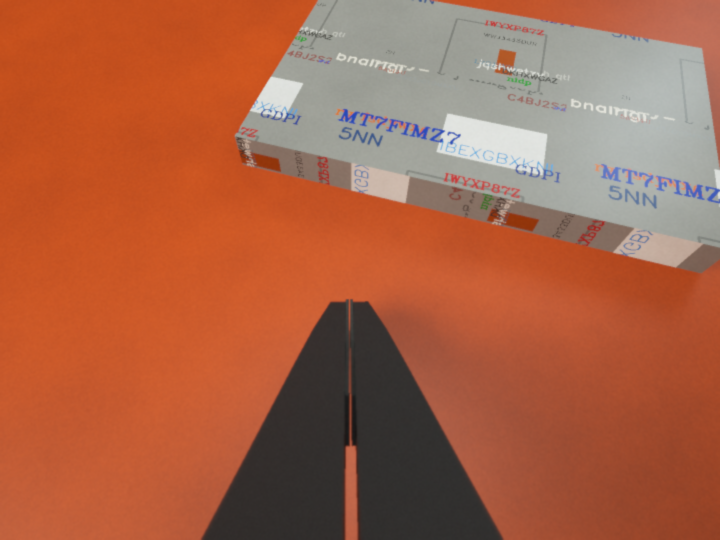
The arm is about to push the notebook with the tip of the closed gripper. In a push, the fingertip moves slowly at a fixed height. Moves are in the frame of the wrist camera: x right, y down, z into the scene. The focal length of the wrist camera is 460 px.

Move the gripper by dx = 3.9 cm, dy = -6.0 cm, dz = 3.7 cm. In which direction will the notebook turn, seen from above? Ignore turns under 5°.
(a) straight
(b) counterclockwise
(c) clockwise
a
